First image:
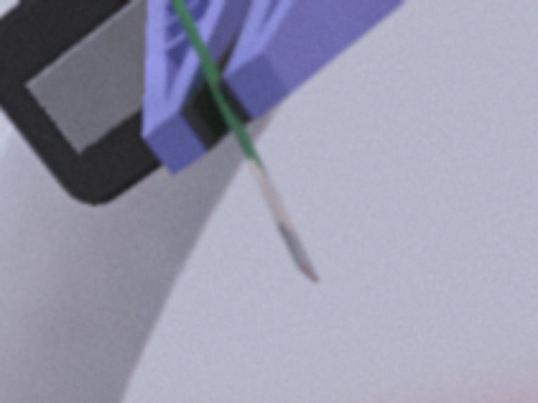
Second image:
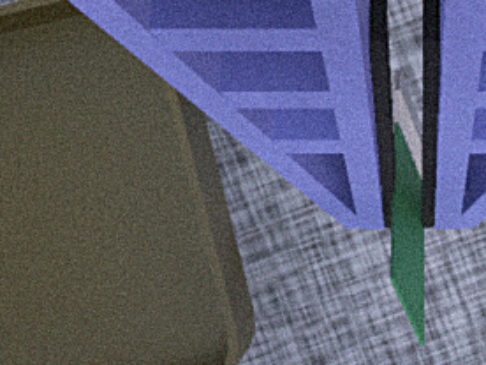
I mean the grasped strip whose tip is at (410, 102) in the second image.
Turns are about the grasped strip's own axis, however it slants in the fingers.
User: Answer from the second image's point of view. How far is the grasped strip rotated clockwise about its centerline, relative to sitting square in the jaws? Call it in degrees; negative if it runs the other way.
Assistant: -18
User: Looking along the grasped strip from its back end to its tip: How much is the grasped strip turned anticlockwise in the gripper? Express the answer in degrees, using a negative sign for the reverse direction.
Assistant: 18
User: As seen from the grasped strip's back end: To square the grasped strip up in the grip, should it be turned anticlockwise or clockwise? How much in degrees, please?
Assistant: 18° clockwise
